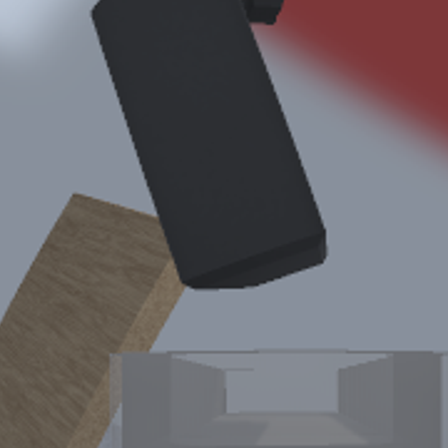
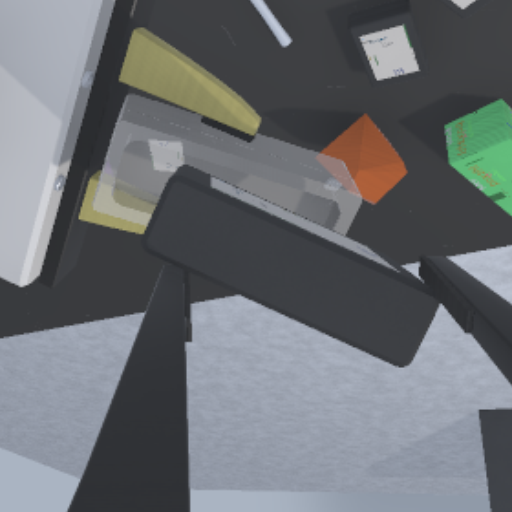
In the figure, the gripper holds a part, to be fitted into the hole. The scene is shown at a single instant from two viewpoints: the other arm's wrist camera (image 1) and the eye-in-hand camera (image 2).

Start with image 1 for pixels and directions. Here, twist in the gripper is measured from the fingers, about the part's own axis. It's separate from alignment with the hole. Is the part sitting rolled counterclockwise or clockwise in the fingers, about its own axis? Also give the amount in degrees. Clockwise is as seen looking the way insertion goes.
Clockwise, 26°
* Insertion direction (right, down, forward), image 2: [0.03, -0.40, 0.92]

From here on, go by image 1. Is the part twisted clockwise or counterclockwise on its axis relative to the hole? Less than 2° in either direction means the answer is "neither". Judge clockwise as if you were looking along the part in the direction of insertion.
Clockwise

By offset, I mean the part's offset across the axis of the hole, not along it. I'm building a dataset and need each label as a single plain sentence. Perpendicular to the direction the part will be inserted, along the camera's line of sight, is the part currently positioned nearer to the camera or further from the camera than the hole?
It is positioned further from the camera.
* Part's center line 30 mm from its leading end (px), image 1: [214, 98]
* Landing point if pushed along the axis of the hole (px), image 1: [276, 366]
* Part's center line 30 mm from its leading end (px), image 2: [285, 263]

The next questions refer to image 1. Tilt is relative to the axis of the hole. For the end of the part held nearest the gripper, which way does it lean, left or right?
left

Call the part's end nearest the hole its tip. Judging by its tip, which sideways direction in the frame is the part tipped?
Right
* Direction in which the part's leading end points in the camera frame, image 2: [0.04, -0.06, 1.00]

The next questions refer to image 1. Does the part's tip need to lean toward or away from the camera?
It needs to lean toward the camera.
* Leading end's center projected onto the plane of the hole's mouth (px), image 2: [267, 212]
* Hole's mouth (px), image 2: [226, 202]
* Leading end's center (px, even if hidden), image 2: [272, 238]
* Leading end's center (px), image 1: [276, 273]
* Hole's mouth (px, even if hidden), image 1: [281, 364]
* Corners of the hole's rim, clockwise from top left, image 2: [127, 136], [345, 204], [316, 263], [107, 201]
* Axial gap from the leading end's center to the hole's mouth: 14.5 mm
